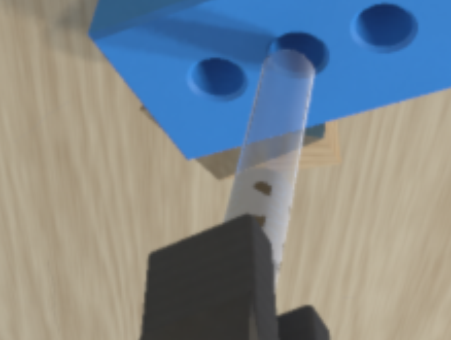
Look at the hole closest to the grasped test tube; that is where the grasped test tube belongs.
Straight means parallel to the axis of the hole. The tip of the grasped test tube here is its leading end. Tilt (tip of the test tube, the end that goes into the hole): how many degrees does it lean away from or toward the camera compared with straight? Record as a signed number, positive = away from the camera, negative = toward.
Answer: 7°
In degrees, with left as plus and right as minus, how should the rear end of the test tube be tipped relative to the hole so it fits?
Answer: -4°
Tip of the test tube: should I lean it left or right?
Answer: Left.
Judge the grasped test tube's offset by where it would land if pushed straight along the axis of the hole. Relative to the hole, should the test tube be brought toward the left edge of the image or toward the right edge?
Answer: It should be brought toward the right edge.
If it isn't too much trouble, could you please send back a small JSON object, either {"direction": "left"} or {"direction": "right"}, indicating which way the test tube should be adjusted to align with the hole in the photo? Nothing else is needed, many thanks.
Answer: {"direction": "right"}
